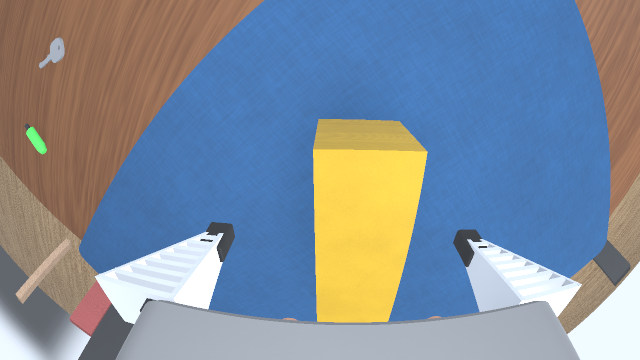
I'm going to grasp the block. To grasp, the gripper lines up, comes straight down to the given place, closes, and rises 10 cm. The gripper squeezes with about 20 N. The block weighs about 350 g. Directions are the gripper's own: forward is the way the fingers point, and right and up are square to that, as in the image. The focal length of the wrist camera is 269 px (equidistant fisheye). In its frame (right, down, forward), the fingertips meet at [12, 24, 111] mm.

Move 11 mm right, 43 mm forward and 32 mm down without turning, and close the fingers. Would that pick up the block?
Yes

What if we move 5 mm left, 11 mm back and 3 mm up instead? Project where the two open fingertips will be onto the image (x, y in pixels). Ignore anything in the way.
[213, 238] and [454, 245]

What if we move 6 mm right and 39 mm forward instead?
[266, 188] and [439, 194]

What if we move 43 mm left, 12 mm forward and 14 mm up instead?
[159, 185] and [362, 194]

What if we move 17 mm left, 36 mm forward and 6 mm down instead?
[227, 198] and [401, 205]

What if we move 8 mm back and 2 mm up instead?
[228, 239] and [462, 245]

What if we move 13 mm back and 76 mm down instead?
[252, 343] and [418, 345]

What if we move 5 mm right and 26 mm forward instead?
[258, 201] and [446, 207]
